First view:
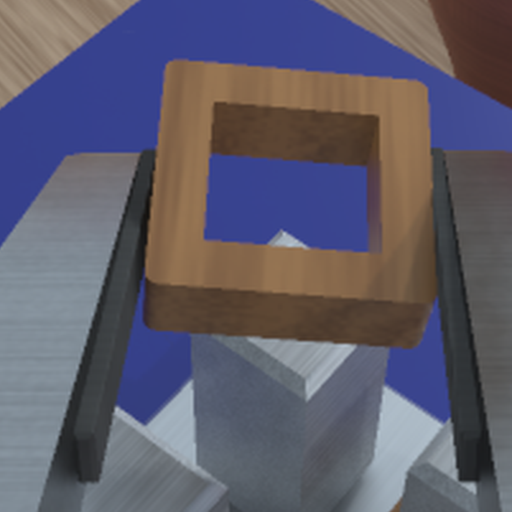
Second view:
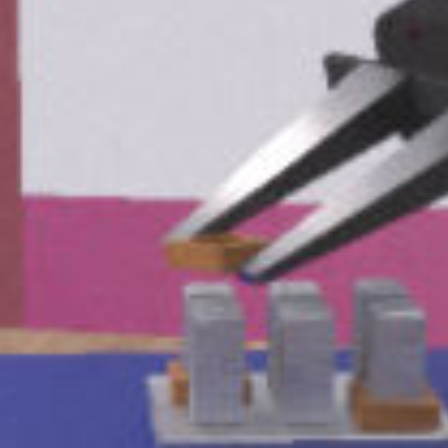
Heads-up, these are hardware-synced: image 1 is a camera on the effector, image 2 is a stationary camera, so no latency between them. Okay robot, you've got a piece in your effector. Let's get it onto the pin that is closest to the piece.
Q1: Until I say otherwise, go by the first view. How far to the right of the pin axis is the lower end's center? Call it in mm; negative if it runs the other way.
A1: -1.1
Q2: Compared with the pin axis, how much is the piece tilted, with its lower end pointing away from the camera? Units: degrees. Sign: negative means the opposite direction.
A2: 3
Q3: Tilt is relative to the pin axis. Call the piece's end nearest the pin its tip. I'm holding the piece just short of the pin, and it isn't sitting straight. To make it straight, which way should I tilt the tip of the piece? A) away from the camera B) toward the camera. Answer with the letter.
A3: B
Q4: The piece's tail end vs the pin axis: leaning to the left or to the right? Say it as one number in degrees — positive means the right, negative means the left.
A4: 5
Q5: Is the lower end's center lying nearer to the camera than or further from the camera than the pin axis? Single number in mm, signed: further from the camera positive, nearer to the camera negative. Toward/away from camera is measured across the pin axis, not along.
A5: -0.9
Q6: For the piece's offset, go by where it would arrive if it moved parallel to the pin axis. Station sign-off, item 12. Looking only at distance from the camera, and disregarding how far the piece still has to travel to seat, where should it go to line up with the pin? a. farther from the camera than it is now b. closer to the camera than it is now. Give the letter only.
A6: a
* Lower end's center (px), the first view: (286, 225)
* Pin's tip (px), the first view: (293, 304)
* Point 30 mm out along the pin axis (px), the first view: (303, 103)
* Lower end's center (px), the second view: (223, 266)
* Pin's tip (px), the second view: (217, 310)
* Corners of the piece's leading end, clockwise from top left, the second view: (164, 266), (225, 257), (282, 265), (220, 274)
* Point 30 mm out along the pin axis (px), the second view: (219, 215)
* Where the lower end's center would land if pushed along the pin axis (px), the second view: (222, 310)
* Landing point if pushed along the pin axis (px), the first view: (282, 311)
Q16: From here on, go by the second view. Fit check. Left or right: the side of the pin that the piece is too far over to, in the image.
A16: Right
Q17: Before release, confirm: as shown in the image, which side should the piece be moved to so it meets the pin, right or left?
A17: Left
